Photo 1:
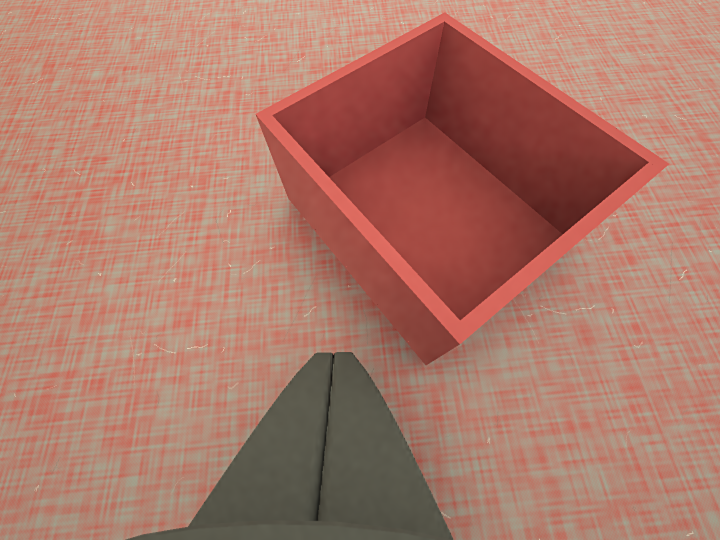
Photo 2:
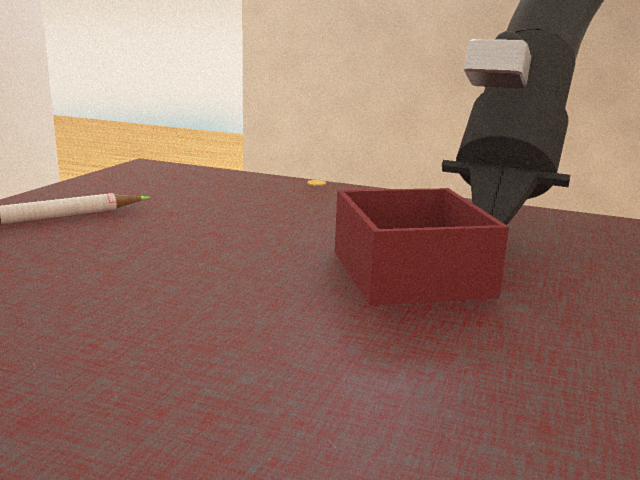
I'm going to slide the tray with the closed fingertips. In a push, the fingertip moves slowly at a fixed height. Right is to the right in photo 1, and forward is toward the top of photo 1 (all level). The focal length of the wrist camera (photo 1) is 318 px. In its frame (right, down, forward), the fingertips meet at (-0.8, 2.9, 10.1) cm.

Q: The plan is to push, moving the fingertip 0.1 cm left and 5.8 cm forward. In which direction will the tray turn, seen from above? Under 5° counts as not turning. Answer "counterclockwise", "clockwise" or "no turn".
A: clockwise

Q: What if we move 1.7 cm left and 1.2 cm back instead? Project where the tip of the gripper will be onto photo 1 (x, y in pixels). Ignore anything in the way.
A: (277, 402)
